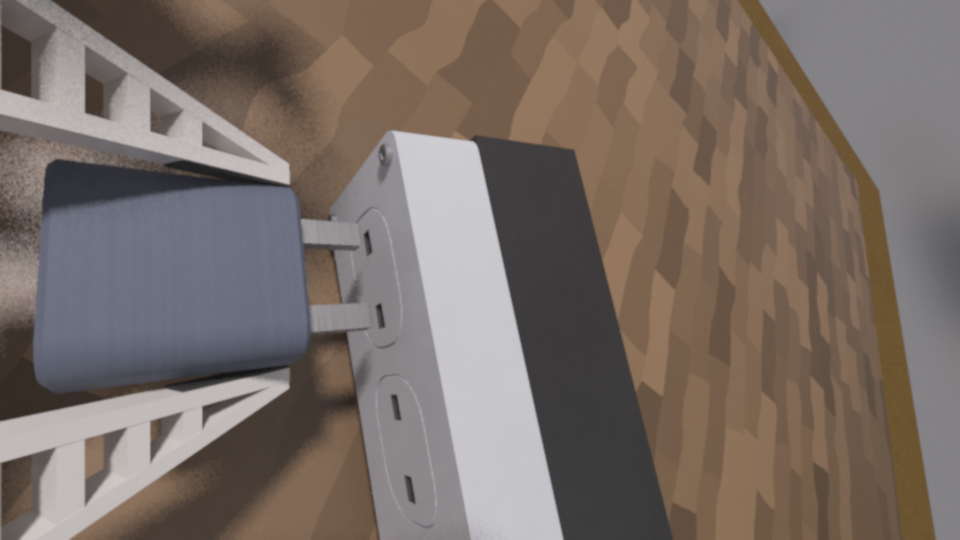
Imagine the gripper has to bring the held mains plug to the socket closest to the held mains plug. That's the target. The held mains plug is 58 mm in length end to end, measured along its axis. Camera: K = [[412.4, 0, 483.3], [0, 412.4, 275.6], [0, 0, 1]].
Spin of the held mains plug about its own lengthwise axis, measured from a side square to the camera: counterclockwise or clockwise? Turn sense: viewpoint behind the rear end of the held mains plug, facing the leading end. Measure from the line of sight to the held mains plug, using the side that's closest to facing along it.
Counterclockwise
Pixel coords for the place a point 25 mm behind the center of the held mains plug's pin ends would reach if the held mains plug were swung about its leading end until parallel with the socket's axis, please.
(257, 285)
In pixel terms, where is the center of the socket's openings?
(373, 279)
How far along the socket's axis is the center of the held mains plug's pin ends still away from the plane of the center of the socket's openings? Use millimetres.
6 mm
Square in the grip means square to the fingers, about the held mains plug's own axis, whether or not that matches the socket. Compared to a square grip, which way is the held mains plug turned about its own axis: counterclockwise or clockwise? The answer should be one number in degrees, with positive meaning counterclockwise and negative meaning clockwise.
17.8
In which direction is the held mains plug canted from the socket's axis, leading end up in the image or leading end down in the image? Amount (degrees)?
Down, 4.6°
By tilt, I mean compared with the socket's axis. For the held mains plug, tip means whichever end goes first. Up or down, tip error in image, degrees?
Down 4.6°
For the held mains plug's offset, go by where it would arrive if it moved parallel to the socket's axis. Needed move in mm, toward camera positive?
-9 mm
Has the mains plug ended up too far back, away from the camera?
No
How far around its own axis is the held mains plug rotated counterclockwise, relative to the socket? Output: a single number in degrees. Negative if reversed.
4.1
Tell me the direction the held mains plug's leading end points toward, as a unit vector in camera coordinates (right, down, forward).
[0.77, 0.00, 0.64]
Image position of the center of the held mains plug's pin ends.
(363, 276)
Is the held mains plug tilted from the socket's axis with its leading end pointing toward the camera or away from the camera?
Away
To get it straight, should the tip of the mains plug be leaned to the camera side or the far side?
Lean it 3.2° to the camera side.
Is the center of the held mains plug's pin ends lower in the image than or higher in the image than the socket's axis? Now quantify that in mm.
Higher, 1 mm
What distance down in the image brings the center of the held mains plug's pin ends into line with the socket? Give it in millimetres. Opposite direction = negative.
1
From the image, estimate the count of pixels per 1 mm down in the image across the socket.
3.4
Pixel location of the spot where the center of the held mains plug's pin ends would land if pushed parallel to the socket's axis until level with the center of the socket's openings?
(386, 274)
